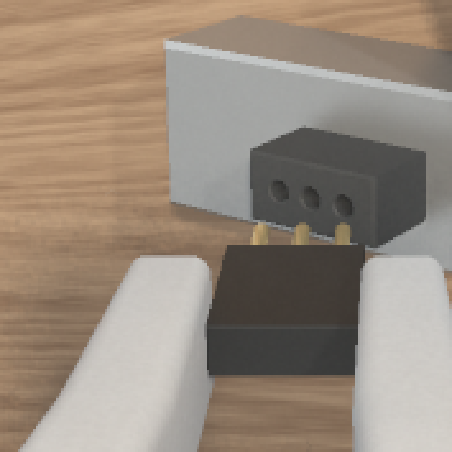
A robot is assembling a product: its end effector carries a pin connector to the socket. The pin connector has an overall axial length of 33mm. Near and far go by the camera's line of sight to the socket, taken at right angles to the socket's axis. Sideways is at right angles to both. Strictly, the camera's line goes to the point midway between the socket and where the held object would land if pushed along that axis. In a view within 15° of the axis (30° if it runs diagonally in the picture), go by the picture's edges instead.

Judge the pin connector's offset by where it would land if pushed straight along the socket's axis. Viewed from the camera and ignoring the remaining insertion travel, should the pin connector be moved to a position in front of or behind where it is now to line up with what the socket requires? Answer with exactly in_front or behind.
behind

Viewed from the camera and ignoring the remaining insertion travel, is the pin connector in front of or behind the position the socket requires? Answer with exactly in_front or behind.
in_front

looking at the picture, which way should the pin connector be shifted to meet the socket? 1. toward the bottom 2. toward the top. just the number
2

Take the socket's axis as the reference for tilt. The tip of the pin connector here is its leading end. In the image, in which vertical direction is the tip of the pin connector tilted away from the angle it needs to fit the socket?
Up

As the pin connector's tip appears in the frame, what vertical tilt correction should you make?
Tip tilted down

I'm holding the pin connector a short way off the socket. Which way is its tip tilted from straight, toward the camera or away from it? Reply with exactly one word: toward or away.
away

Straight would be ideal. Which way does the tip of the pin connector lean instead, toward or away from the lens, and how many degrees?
Away from the lens, 27°
